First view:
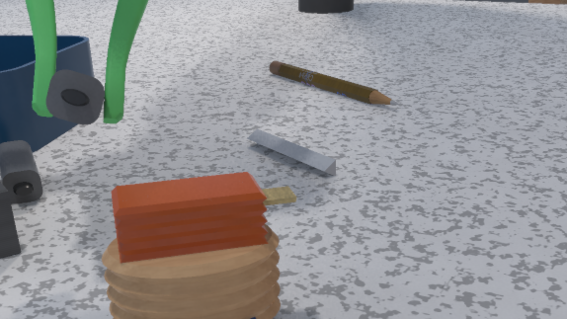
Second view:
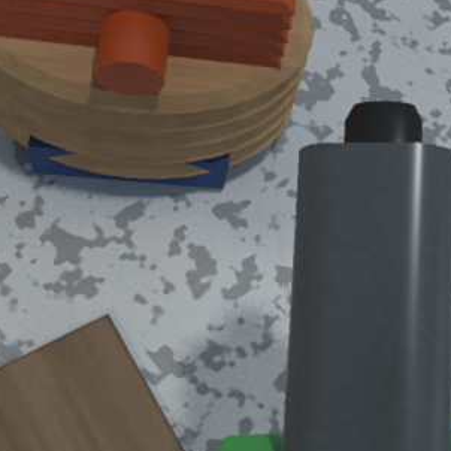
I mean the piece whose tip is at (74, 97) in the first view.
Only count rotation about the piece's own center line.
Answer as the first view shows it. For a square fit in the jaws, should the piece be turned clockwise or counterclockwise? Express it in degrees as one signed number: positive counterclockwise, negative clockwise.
9.6
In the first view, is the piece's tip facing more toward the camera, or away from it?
toward
